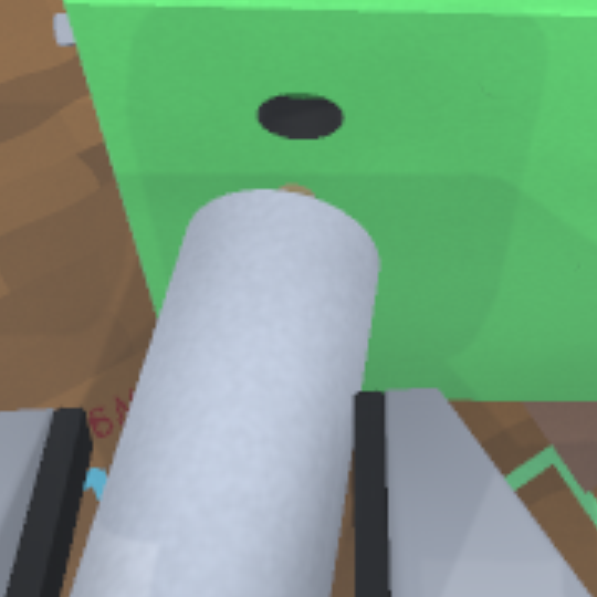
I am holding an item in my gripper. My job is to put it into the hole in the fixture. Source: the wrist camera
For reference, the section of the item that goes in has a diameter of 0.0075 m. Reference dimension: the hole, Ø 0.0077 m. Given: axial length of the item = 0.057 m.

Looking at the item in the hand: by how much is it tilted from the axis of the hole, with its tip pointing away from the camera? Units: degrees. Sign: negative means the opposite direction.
11
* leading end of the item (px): (295, 198)
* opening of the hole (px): (300, 117)
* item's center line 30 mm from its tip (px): (210, 564)
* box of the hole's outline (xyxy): [256, 92, 343, 139]
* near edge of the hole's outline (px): (302, 92)
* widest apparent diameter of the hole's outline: 87 px
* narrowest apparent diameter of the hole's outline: 47 px
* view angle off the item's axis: 51°
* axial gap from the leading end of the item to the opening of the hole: 0.79 cm
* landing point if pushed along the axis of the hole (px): (301, 117)
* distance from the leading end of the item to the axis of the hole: 0.01 cm
